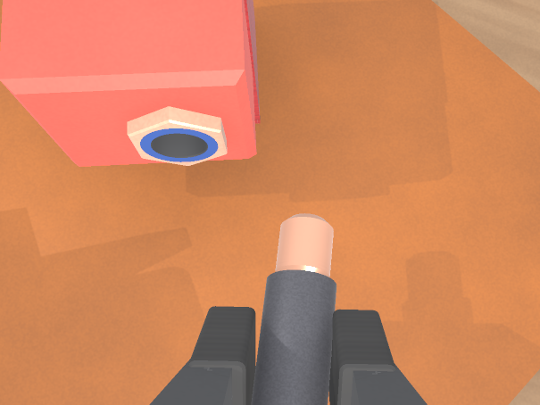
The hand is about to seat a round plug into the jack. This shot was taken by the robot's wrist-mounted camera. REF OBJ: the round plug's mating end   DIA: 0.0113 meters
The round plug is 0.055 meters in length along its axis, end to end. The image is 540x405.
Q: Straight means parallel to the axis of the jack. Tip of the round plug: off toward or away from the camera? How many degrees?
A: Away, 9°
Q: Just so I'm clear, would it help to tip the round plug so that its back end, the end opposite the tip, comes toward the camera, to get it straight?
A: No
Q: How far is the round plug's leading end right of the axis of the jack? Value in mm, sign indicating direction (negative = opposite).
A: +26.3
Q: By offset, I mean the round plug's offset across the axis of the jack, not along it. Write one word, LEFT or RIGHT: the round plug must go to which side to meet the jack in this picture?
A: LEFT
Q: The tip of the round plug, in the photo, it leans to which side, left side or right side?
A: right
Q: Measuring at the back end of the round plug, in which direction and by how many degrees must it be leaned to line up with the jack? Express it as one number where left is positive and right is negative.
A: -10°
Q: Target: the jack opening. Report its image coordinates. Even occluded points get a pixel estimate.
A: (179,146)
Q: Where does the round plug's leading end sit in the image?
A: (307,222)
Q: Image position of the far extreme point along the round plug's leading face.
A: (305,230)
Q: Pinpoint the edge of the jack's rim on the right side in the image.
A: (207,145)
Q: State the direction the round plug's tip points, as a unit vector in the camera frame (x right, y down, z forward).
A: [0.09, -0.93, 0.36]
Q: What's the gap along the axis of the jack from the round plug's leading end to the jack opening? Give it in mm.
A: 17.7 mm
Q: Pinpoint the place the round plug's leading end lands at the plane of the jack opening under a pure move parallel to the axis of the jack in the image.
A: (302,144)
